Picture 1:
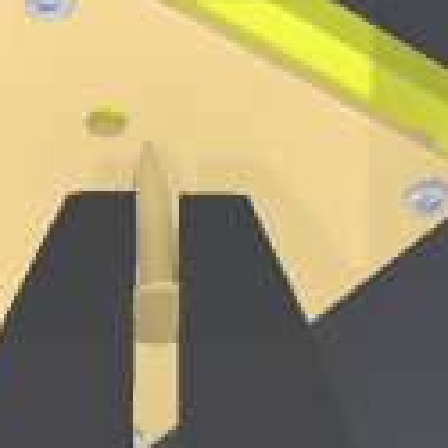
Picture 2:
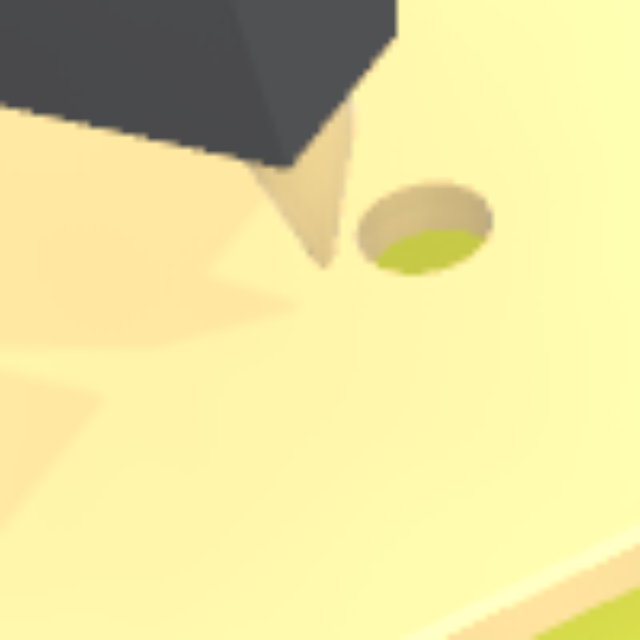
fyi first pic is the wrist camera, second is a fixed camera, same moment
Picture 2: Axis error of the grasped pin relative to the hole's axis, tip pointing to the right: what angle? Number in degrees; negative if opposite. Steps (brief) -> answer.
Tip at [324, 261]
10 mm back along its center line: [277, 49]
If it were straight, that would be at [279, 42]
The difference has a component of 3.1 px to the left
At about 30.04 px/mm, that's 3.1 / 30.04 = 0.1 mm
Its rear end leans asin(0.1 / 10) = 1° that way, so its tip points to the right
=> 1
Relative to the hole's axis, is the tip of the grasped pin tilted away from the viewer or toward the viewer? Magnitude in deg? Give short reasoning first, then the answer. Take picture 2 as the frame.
If it were straight, the grasped pin would be seen about 49° from end-on
It's seen about 47° from end-on
Its rear end leans 49 - 47 = 2° toward the viewer, so its tip points away from the viewer
=> away, 2°
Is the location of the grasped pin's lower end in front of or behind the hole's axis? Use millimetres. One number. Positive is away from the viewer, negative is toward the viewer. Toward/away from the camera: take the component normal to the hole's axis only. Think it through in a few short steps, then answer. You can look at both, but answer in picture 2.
Picture 2: tip at [324, 261], hole at [424, 228]
Picture 1: tip at [146, 142], hole at [106, 123]
Let g be the gap along the axis, d the offset away from picture 2's camera, and s the offset to the right in picture 2
s ≈ -3.6 mm
In picture 2 it looks -0.5 mm out along the axis: 0.76 g + 0.65 d + 0.01 s = -0.5
In picture 1 it looks 4.7 mm across the axis (right is positive): -0.81 d - 0.58 s = 4.7
Solving: g = 2.1 mm, d = -3.2 mm
=> -3.2
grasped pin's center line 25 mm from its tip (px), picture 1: [160, 310]
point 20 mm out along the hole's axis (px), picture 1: [107, 253]
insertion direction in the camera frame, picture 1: [-0.02, -0.71, 0.70]
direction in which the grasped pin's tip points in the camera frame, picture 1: [-0.06, -0.70, 0.71]
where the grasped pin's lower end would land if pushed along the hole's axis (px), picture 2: [333, 307]
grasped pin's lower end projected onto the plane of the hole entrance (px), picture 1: [145, 129]
